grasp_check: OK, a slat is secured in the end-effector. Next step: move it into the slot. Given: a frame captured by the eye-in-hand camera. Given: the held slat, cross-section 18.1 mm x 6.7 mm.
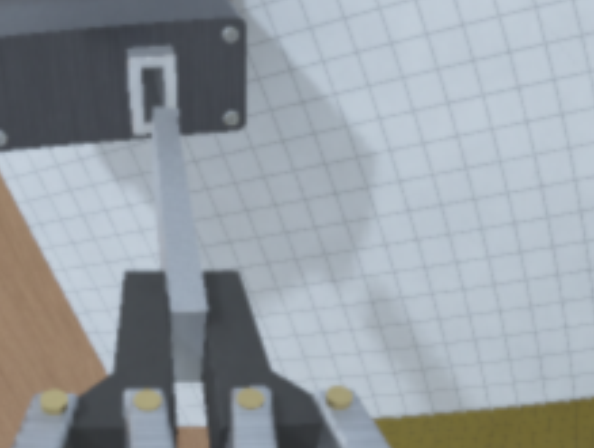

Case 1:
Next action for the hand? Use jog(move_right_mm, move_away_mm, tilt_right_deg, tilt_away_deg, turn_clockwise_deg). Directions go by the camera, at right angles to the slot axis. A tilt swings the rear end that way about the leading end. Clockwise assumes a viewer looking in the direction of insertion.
jog(0.2, -8.8, 3, 3, -4)
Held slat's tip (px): [163, 135]
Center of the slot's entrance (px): [154, 96]
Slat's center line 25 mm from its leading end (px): [167, 172]
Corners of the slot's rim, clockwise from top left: [140, 69], [164, 67], [166, 122], [144, 124]
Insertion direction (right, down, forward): [-0.06, -0.52, 0.85]
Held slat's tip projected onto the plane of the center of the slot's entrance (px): [160, 121]
